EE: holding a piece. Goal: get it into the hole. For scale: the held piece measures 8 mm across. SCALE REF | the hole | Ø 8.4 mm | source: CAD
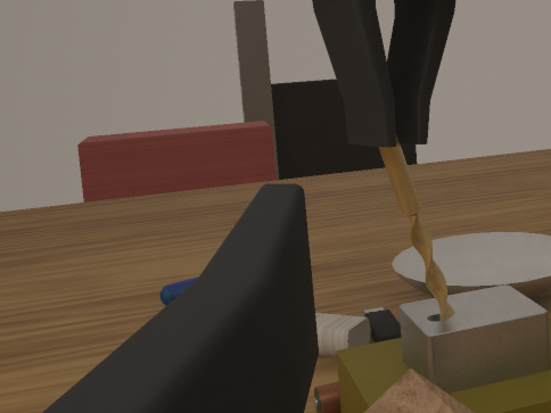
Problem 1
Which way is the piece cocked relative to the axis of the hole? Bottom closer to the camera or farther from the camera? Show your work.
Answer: If it were straight, the piece would be seen about 70° from end-on
It's seen about 59° from end-on
Its back end leans 70 - 59 = 11° closer to the camera, so its bottom points farther from the camera
=> Farther
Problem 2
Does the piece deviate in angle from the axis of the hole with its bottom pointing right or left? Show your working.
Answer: Bottom at (447, 316)
50 mm back along its center line: (410, 208)
If it were straight, that would be at (439, 195)
The difference has a component of 29.2 px left
At about 2.56 px/mm, that's 29.2 / 2.56 = 11.4 mm
Its back end leans asin(11.4 / 50) = 13° that way, so its bottom points right
=> Right
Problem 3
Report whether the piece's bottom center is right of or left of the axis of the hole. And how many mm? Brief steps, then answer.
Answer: Bottom at (447, 316), hole at (437, 317)
Gap along the axis ≈ 1.4 mm
Pushed straight in, it lands at (447, 320)
Its miss has a component of 10.4 px right
Scale that way ≈ 2.47 px/mm
Offset = 10.4 / 2.47 = 4.2 mm
=> Right, 4.2 mm
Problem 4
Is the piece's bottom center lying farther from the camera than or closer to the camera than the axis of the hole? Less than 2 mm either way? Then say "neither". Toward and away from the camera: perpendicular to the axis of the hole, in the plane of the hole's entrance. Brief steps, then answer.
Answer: Bottom at (447, 316), hole at (437, 317)
Gap along the axis ≈ 1.4 mm
Pushed straight in, it lands at (447, 320)
Its miss has a component of 3.1 px closer to the camera
Scale that way ≈ 0.87 px/mm
Offset = 3.1 / 0.87 = 3.6 mm
=> Closer
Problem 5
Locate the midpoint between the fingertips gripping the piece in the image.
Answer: (387, 144)
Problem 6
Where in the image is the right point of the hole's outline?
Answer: (447, 316)
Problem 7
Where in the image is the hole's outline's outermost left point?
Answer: (426, 318)
